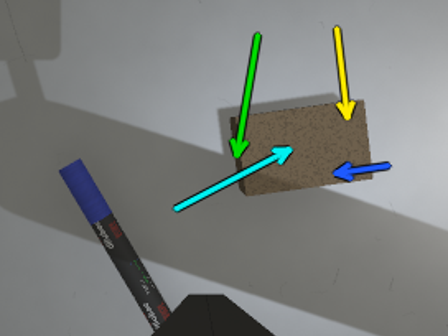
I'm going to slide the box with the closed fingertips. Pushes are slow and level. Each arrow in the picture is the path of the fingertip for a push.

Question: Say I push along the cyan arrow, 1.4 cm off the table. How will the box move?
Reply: It slides along with almost no turn.
